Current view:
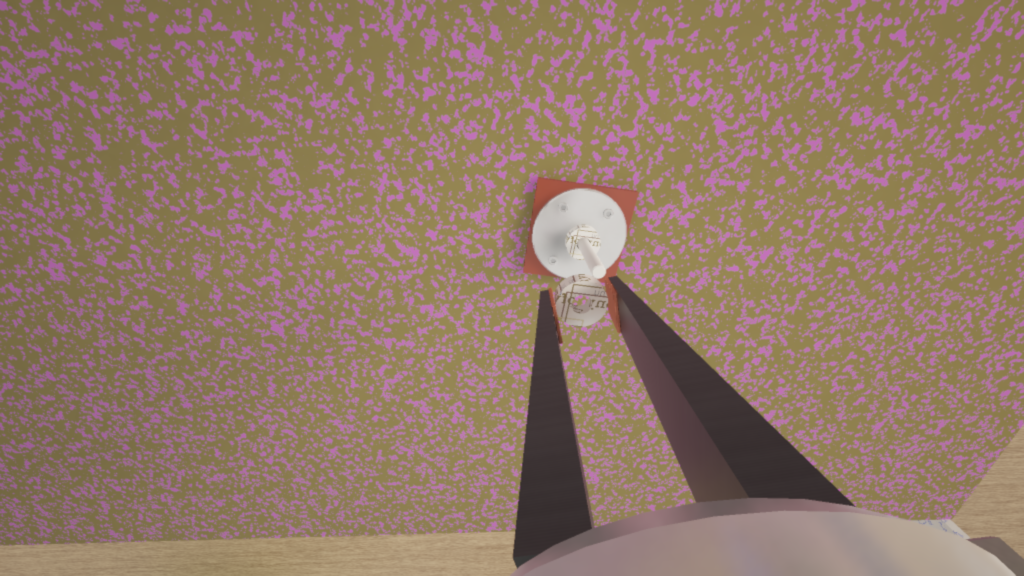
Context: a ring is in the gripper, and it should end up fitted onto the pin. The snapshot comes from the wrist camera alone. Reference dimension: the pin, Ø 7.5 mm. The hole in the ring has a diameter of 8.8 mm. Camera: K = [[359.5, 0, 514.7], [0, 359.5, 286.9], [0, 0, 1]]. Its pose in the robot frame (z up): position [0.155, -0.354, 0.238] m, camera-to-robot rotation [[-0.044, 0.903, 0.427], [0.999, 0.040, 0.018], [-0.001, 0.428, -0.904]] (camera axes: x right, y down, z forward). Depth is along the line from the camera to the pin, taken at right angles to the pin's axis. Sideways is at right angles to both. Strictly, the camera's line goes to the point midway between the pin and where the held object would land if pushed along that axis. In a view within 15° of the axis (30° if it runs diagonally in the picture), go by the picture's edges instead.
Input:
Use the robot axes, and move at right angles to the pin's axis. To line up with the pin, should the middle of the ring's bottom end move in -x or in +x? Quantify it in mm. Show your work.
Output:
Move right ≈ 13.0 mm, along [-0.48, 0.88, 0.00]
Move away from the camera ≈ 9.7 mm, along [0.88, 0.48, 0.00]
x: 13.0 × -0.48 + 9.7 × 0.88 = 2.3 mm
=> +x, 2.3 mm
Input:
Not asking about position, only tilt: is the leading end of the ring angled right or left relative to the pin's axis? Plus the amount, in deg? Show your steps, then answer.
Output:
Leading end at (579, 296)
10 mm back along its center line: (583, 307)
If it were straight, that would be at (583, 307)
The difference has a component of 0.1 px left
At about 2.47 px/mm, that's 0.1 / 2.47 = 0.0 mm
Its back end leans asin(0.0 / 10) = 0° that way
=> 0°
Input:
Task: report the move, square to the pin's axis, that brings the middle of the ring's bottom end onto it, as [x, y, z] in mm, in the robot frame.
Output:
[2.3, 16.0, 0.0]
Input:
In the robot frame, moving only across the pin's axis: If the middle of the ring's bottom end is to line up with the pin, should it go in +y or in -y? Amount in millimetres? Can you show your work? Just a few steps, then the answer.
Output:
Move right ≈ 13.0 mm, along [-0.48, 0.88, 0.00]
Move away from the camera ≈ 9.7 mm, along [0.88, 0.48, 0.00]
y: 13.0 × 0.88 + 9.7 × 0.48 = 16.1 mm
=> +y, 16.1 mm
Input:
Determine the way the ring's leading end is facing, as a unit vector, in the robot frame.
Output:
[-0.01, 0.00, -1.00]
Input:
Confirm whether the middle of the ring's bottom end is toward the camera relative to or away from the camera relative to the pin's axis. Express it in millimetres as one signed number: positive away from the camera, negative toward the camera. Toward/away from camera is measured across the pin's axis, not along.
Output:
-9.7
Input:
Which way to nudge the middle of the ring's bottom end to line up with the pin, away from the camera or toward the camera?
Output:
away
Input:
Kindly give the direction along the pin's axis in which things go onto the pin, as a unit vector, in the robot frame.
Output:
[0.00, 0.00, -1.00]
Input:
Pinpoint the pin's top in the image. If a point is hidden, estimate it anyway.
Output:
(598, 272)
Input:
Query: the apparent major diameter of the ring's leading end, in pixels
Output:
51 px
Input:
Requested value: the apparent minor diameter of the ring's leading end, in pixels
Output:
43 px
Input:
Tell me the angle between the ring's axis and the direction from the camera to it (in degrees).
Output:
29°
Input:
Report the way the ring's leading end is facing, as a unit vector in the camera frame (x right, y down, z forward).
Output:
[0.00, -0.44, 0.90]
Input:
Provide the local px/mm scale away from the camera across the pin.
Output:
1.7
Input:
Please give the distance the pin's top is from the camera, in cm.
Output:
19.3 cm
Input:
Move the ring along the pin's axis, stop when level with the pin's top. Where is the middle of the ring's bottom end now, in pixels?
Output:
(568, 267)
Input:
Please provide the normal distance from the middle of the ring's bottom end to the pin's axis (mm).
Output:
16.2 mm
